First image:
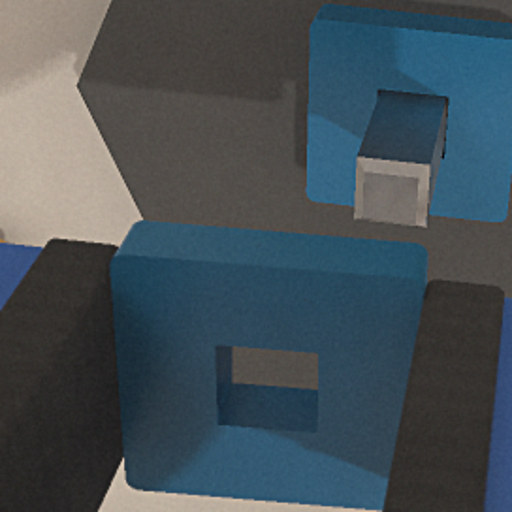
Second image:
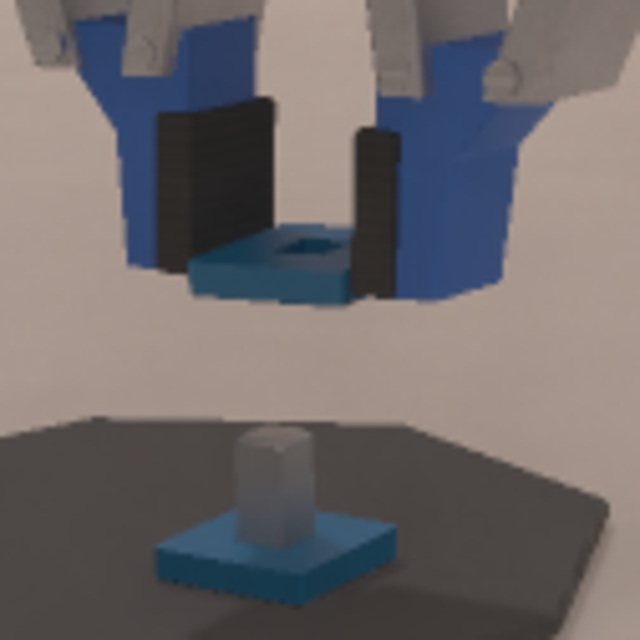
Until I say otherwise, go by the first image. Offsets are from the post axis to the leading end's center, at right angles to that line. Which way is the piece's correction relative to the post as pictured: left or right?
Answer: Right
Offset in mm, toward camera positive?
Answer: -3.1 mm
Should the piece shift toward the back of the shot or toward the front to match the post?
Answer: Toward the front
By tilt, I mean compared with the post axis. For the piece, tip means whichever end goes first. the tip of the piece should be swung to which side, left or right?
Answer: right
